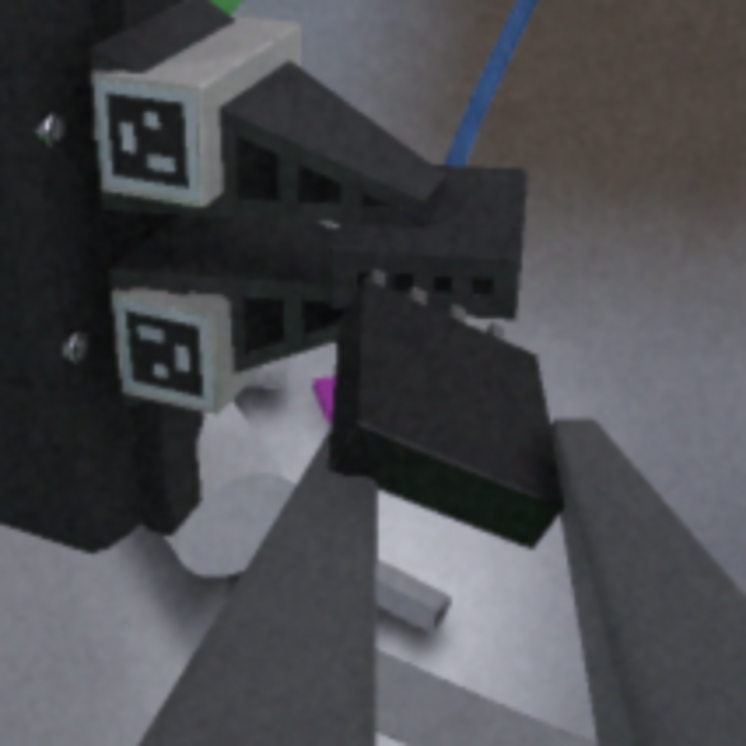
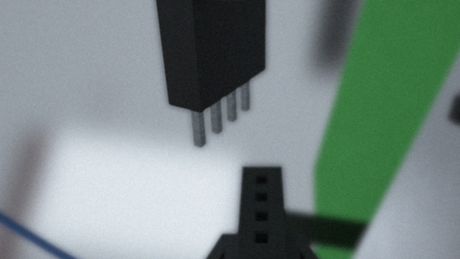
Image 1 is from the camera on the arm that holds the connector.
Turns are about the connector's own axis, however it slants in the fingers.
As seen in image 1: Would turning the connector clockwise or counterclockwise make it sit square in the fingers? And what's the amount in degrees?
27° counterclockwise
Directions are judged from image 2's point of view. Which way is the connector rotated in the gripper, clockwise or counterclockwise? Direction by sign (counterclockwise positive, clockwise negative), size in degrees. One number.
-27
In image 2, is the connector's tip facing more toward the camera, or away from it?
away
